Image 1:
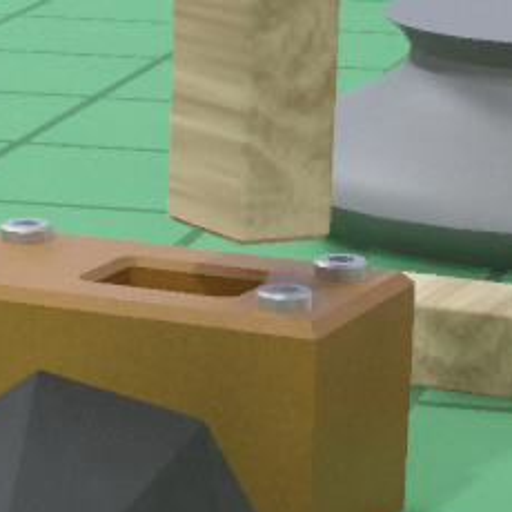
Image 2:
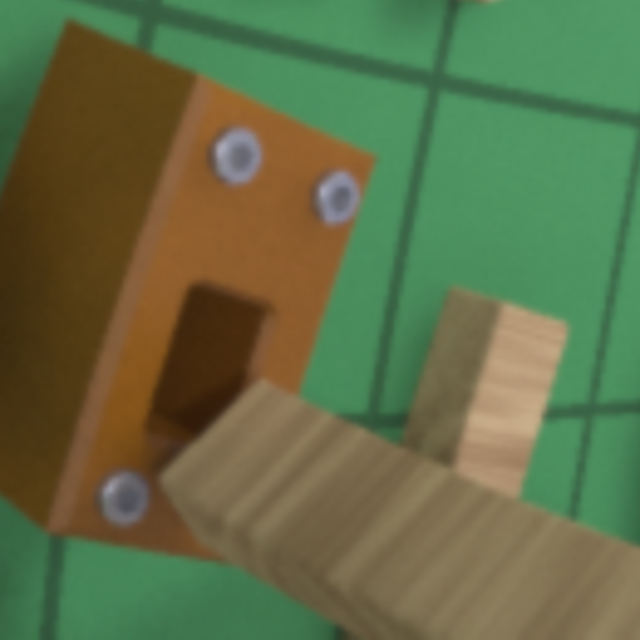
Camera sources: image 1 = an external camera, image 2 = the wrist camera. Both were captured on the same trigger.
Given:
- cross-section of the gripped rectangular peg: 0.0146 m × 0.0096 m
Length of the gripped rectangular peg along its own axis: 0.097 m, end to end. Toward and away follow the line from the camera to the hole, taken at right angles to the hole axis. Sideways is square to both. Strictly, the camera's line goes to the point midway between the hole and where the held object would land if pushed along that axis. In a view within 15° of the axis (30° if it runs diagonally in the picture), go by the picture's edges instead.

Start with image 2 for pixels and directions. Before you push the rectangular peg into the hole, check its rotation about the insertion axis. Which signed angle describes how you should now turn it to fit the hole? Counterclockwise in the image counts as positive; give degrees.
+37°

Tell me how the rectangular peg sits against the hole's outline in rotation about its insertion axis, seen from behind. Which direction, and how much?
Clockwise, 37 degrees
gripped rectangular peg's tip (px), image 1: (247, 230)
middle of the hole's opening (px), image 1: (178, 275)
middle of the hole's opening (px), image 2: (211, 372)
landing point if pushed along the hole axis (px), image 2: (194, 439)
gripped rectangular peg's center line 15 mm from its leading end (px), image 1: (253, 62)
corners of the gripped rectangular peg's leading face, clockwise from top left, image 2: (160, 476), (257, 383), (292, 443), (200, 536)
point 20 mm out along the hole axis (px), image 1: (181, 57)
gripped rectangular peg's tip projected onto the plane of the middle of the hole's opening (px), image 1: (246, 282)
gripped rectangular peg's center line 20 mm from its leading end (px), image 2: (391, 548)
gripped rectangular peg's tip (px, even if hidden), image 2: (228, 460)

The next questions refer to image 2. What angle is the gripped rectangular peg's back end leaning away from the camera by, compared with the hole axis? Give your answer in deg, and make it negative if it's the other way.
2
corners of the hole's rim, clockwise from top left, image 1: (82, 278), (130, 256), (272, 273), (228, 296)
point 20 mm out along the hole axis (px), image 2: (361, 453)
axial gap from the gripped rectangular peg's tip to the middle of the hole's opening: 4.9 mm
